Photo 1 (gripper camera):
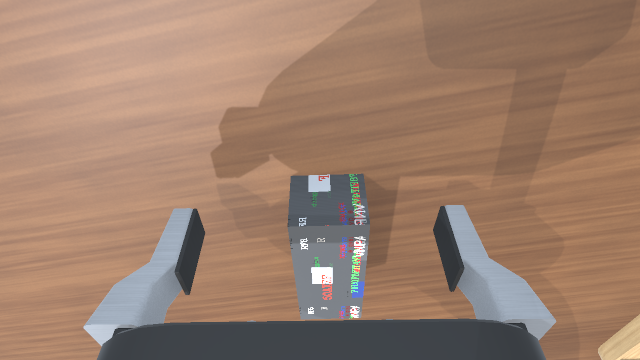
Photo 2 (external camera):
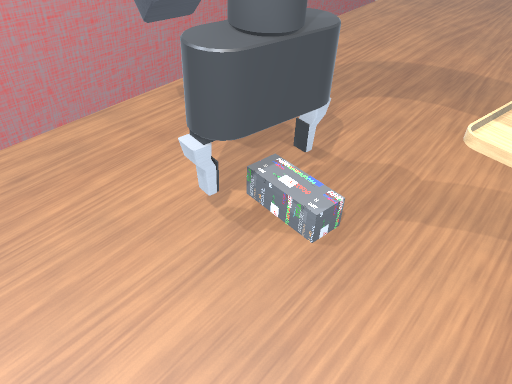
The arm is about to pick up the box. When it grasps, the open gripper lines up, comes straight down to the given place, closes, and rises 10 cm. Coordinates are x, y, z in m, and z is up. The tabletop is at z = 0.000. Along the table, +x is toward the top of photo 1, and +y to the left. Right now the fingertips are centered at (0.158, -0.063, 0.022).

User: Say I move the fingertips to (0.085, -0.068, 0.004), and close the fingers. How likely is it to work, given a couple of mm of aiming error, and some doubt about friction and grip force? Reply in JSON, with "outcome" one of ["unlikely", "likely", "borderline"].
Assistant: {"outcome": "likely"}

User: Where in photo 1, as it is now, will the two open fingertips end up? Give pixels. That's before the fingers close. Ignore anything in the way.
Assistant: (246, 280) and (408, 278)

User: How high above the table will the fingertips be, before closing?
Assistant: 0.004 m

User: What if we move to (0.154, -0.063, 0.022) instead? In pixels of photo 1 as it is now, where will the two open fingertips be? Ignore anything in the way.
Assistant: (203, 227) and (434, 224)

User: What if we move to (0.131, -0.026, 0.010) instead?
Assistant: (137, 238) and (334, 236)
